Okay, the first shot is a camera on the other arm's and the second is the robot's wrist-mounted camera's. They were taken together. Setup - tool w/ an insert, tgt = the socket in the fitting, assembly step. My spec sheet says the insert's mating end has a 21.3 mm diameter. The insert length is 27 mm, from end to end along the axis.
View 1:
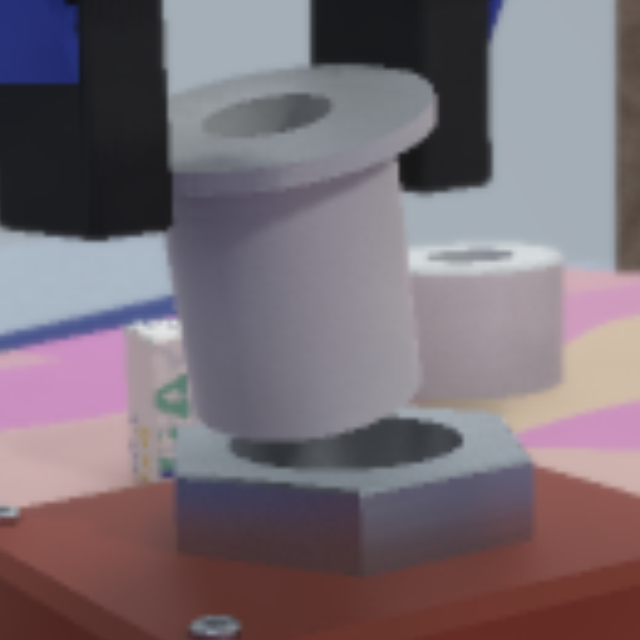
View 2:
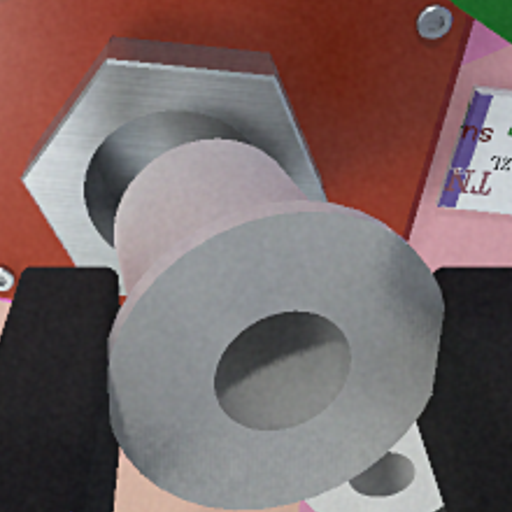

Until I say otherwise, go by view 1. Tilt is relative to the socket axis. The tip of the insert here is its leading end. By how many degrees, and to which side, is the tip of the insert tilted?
5° to the right
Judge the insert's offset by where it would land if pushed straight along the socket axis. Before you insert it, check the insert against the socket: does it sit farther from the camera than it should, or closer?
Closer
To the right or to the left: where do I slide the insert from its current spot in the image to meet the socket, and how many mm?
To the right, 3.5 mm
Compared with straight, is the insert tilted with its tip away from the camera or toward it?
It's tilted with its tip away from the camera.
